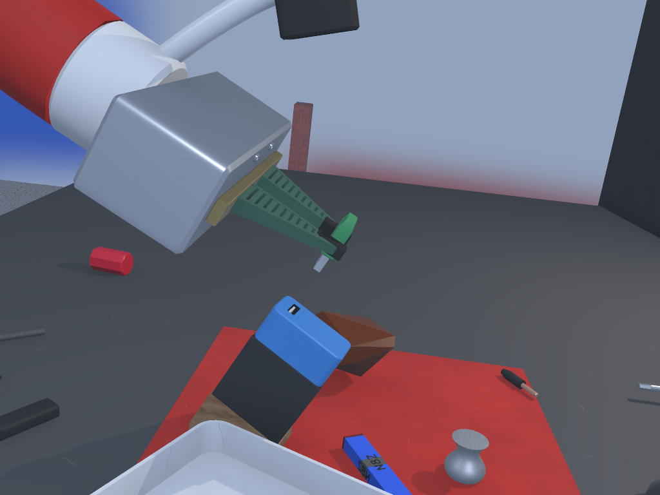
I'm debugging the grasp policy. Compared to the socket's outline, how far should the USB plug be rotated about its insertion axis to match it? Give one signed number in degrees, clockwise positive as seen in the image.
10°
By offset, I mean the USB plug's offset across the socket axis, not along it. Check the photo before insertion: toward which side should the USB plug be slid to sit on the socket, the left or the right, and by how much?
The right, 2.9 mm
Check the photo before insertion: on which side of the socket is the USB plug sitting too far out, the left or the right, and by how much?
The left, 2.9 mm
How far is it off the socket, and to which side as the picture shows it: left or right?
2.9 mm to the left
